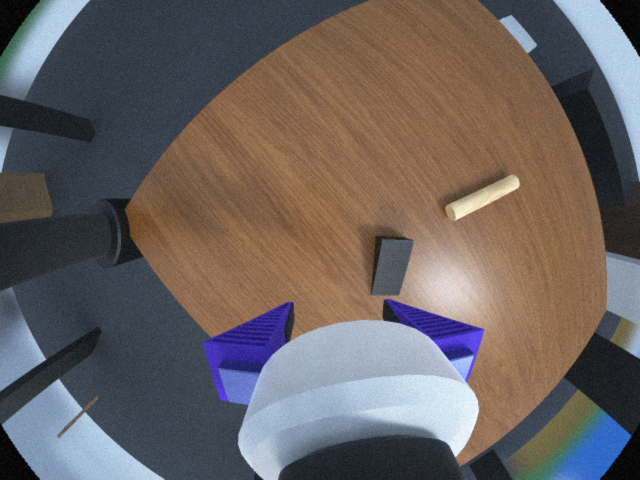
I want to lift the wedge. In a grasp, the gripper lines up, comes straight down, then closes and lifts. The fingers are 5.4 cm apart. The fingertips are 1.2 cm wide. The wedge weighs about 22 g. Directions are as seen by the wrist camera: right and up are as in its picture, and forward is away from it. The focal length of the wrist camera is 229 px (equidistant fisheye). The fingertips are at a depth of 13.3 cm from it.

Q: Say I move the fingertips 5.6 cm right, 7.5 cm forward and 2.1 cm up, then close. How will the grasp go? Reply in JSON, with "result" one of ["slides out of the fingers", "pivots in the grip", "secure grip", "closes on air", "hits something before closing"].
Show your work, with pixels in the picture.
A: Open fingertips: (364, 263) and (417, 261)
Their height above the table: 1.0 cm
Way in: clear.
The fingers overlap it by 0.9 cm from their tips.
Width at the pads: 2.9 cm
Once gripped, the pads press on it head-on.
Weight: about 22 g
Center of mass: (390, 260), 0.2 cm horizontally from the middle of where it's gripped
The pads can hold that.
Answer: {"result": "secure grip"}
